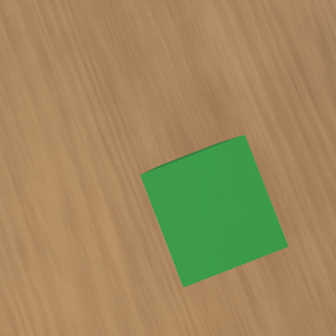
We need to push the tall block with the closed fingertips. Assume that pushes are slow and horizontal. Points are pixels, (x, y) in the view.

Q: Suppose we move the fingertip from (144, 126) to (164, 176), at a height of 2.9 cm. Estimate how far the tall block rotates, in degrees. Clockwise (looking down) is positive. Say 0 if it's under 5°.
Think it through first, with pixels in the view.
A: In the view, it goes mostly down.
The center of mass is at (205, 195). Projected to the push's height, it's at (203, 191).
The push's line passes left of the center of mass.
Pushing down, left of the center of mass, turns it counterclockwise.
Answer: -17
